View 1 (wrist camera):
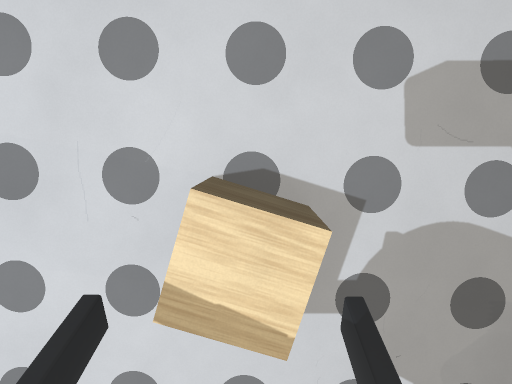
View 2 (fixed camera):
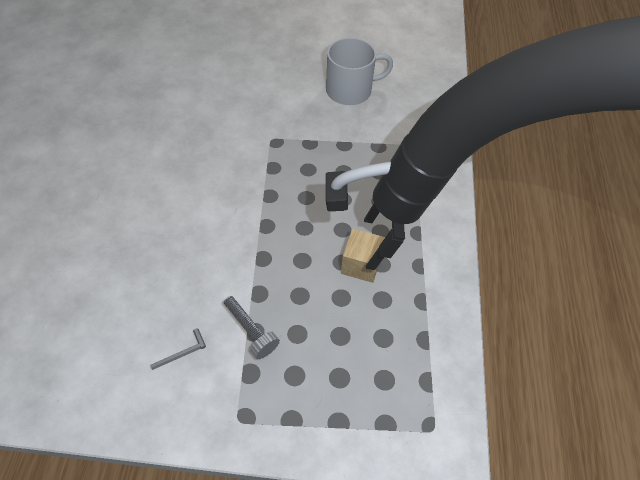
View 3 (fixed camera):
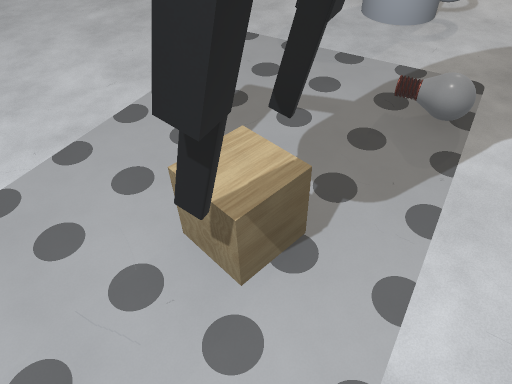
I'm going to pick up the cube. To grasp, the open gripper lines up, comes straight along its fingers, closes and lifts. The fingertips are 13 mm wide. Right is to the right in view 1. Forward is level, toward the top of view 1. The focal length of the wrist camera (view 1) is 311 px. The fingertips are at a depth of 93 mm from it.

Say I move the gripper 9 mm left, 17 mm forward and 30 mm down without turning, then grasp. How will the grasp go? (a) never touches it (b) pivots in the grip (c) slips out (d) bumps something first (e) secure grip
d

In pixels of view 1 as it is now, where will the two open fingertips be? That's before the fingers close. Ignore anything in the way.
[117, 231] and [300, 232]

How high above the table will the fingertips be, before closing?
33 mm
